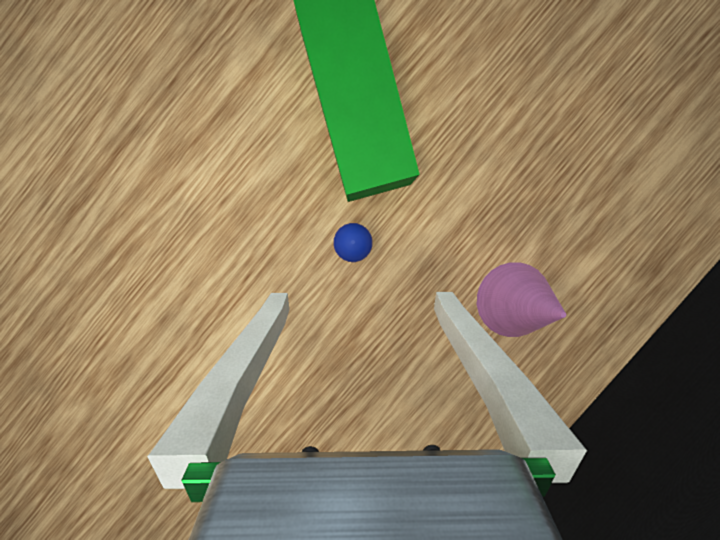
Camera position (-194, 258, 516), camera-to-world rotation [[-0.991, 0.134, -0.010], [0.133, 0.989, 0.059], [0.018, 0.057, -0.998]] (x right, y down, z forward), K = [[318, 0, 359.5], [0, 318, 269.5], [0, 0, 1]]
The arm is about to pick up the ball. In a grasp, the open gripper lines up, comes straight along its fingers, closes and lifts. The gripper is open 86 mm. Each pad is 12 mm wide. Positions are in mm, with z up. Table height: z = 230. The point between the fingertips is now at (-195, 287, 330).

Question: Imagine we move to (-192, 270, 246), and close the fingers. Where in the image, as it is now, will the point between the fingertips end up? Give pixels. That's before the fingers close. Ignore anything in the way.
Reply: (354, 266)

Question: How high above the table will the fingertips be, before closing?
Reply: 16 mm

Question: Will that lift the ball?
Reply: No

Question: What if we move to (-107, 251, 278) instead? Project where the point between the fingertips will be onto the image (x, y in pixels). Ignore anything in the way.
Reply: (237, 258)

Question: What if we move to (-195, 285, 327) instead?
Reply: (361, 297)

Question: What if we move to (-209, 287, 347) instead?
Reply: (388, 302)
